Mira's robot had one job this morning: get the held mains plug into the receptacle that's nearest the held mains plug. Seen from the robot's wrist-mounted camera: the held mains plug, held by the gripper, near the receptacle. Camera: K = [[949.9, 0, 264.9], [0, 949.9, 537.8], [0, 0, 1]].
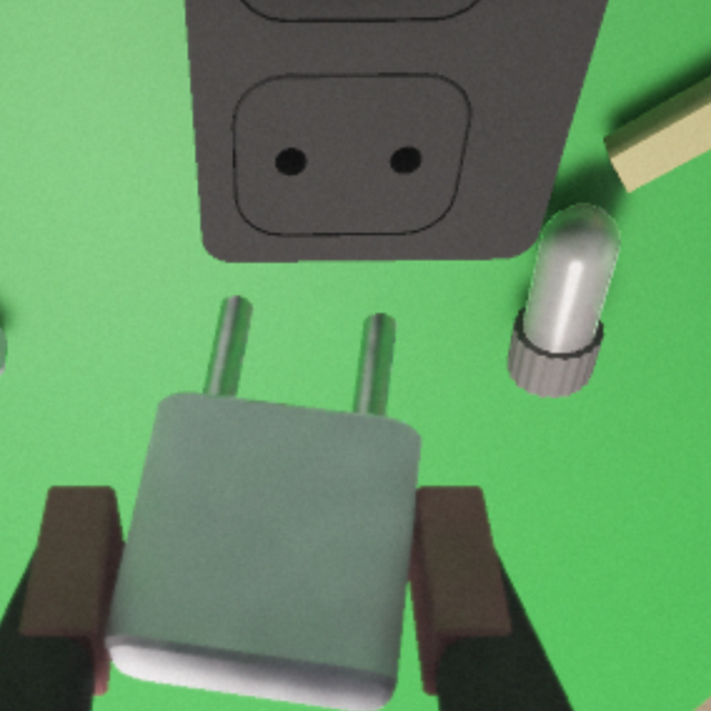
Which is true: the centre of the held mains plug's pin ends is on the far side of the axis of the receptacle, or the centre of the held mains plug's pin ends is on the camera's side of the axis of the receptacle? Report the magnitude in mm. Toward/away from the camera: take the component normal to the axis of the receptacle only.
10.2 mm to the camera's side

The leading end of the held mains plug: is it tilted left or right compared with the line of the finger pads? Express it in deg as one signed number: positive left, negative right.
-9

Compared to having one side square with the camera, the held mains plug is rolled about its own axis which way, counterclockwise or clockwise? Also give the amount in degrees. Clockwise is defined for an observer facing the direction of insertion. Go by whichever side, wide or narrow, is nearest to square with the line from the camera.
4 degrees counterclockwise

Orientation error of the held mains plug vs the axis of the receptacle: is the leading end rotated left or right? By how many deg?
11 degrees right

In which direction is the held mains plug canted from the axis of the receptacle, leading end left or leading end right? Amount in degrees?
11 degrees right

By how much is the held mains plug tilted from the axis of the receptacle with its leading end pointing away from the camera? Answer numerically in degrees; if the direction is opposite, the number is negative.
-8

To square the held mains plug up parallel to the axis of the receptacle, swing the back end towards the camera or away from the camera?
Towards

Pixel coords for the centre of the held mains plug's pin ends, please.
(308, 312)

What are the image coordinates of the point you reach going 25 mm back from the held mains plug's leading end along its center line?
(281, 478)

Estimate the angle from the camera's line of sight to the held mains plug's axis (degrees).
53

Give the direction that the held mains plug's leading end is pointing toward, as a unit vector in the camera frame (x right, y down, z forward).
[0.15, -0.91, 0.40]

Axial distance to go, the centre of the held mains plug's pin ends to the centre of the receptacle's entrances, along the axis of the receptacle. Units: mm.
44.1 mm

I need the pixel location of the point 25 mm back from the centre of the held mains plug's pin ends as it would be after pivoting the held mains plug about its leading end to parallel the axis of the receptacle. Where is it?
(317, 463)

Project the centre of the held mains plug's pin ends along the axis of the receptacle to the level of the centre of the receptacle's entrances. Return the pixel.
(297, 110)

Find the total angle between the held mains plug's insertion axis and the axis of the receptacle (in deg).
13
